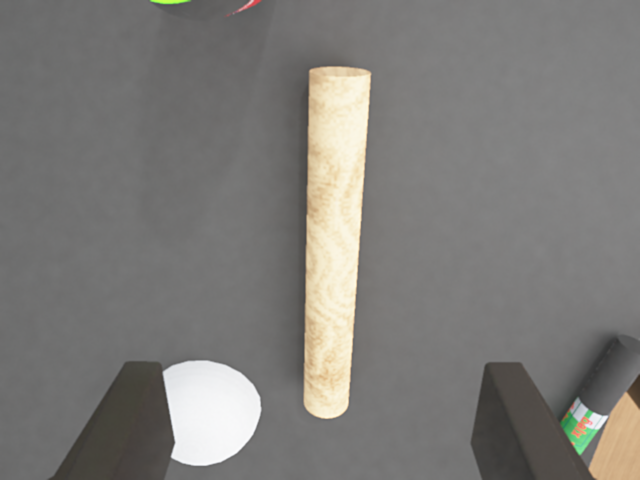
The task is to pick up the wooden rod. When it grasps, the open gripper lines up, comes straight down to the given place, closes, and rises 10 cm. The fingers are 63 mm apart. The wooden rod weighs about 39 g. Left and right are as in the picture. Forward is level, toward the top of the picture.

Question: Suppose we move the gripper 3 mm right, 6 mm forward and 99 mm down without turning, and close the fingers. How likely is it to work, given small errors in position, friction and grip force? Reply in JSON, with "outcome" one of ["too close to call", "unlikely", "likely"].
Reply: {"outcome": "unlikely"}
